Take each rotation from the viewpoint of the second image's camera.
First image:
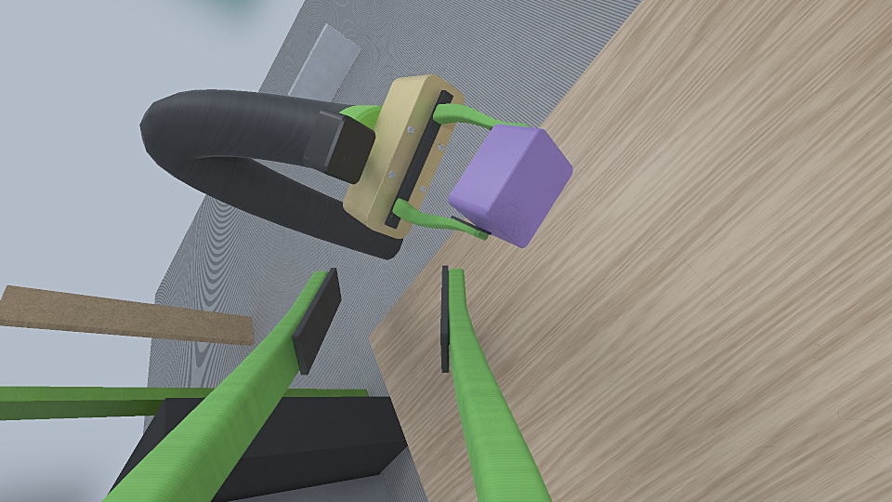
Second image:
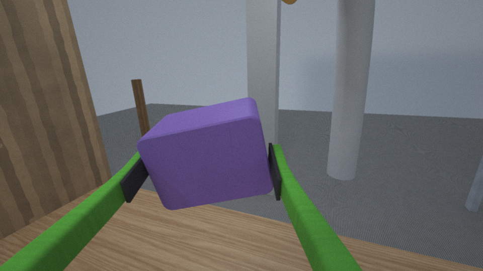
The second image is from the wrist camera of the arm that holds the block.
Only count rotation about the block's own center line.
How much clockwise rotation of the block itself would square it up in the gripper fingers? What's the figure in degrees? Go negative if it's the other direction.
11
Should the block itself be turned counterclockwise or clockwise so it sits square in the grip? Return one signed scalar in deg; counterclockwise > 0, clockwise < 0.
-11
